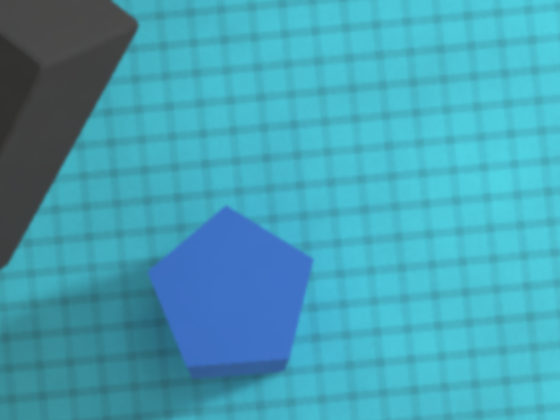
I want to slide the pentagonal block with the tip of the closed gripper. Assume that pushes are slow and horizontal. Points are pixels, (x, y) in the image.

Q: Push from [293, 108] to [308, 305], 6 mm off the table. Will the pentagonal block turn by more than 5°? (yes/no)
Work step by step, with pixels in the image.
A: In the image, it goes mostly down.
The center of mass is at [233, 302]. Projected to the push's height, it's at [233, 309].
The push's line passes right of the center of mass.
Pushing down, right of the center of mass, turns it clockwise.
Answer: yes
